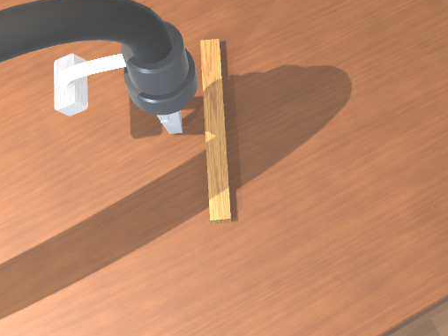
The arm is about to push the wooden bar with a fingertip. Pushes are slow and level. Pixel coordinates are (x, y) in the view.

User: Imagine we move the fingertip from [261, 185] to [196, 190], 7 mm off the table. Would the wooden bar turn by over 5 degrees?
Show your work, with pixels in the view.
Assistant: In the view, it goes mostly left.
The center of mass is at [215, 127].
The push's line passes below the center of mass.
Pushing left, below the center of mass, turns it clockwise.
Answer: Yes
